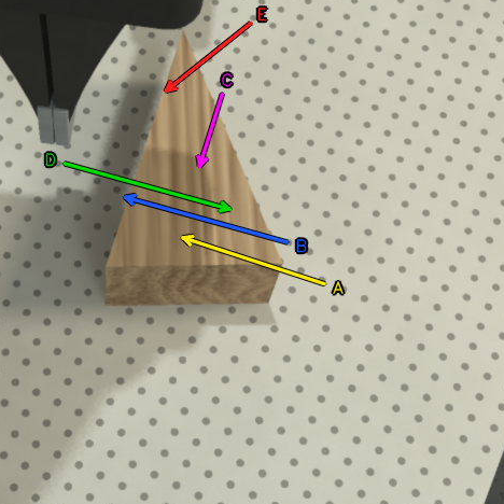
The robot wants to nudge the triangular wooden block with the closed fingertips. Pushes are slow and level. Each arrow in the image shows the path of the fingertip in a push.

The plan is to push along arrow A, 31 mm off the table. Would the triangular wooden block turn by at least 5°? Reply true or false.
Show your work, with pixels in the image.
The push goes from (324, 283) to (183, 237).
In the image, it goes mostly left.
The center of mass is at (186, 205). Projected to the push's height, it's at (188, 196).
The push's line passes below the center of mass.
Pushing left, below the center of mass, turns it clockwise.
Answer: true
